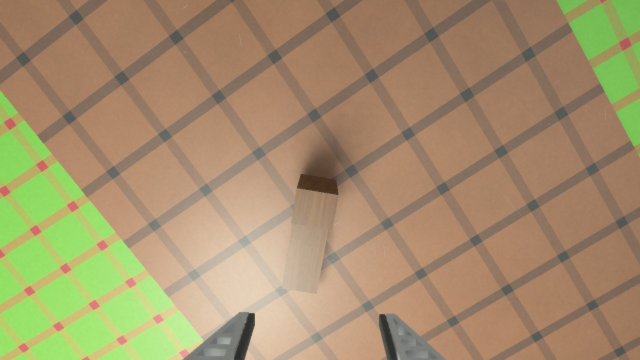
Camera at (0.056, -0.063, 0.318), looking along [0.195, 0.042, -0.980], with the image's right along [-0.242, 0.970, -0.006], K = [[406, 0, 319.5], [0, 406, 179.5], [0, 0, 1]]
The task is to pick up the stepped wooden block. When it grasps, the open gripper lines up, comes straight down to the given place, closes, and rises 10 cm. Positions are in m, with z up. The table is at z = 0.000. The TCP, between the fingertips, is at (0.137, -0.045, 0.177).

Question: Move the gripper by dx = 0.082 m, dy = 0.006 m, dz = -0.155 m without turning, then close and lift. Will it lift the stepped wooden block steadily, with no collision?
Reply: No

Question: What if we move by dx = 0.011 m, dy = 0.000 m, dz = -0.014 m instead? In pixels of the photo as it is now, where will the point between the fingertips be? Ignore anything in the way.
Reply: (310, 325)

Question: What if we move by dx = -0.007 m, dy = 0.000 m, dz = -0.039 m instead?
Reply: (321, 260)
